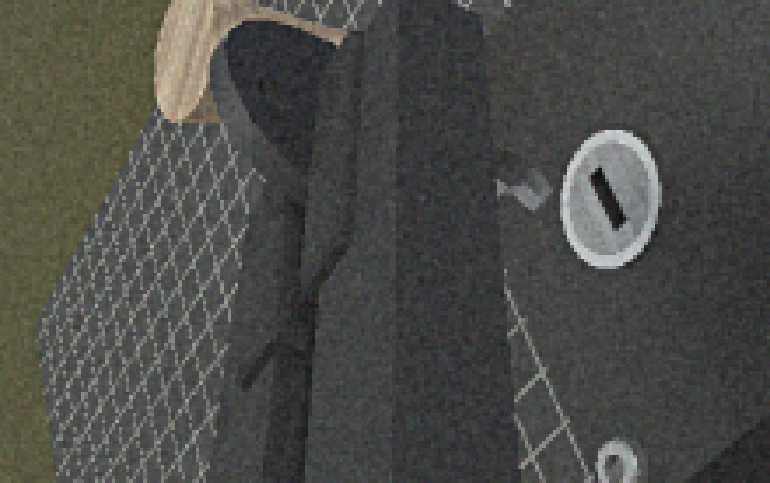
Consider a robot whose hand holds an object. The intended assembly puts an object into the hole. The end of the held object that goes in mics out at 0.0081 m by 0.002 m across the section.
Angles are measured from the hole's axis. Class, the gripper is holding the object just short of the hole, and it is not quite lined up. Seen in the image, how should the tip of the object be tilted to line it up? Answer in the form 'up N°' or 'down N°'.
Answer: up 7°
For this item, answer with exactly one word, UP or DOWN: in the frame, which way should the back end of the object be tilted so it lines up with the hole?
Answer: DOWN
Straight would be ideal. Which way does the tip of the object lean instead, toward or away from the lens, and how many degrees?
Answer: Away from the lens, 8°
